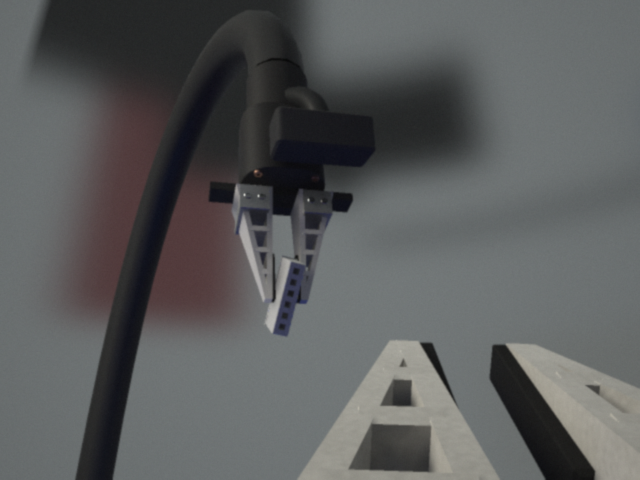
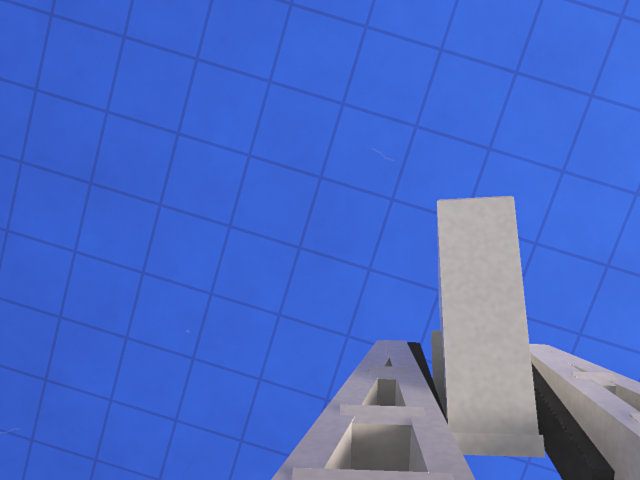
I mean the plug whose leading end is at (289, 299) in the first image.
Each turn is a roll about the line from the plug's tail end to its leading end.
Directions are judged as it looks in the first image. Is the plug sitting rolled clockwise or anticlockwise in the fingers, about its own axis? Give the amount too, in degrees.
Clockwise, 10°
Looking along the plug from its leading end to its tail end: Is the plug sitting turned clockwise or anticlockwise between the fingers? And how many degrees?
Clockwise, 10°
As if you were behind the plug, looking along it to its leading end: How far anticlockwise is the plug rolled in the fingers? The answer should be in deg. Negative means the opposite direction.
10
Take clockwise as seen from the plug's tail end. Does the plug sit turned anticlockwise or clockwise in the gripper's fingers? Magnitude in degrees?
Anticlockwise, 10°
